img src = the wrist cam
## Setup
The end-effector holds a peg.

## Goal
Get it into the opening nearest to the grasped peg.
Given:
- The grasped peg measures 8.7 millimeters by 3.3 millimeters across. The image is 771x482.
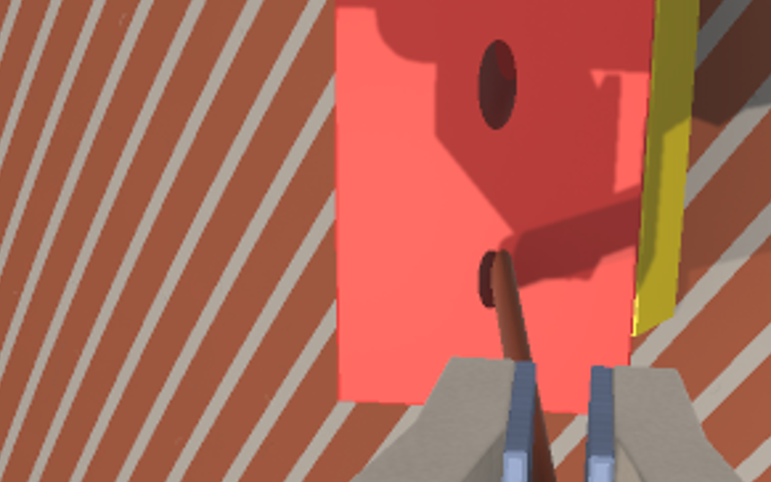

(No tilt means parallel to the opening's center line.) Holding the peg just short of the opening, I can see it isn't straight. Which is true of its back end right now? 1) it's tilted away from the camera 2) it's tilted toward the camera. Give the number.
1

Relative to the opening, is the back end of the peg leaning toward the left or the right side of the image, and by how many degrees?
Toward the right side, 10 degrees

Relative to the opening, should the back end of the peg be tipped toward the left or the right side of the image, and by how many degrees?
Toward the left side, 10 degrees

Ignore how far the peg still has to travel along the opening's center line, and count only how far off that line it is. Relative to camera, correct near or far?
Far

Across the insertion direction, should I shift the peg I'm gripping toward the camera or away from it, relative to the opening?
I should shift it away from the camera.

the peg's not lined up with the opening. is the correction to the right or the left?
to the left
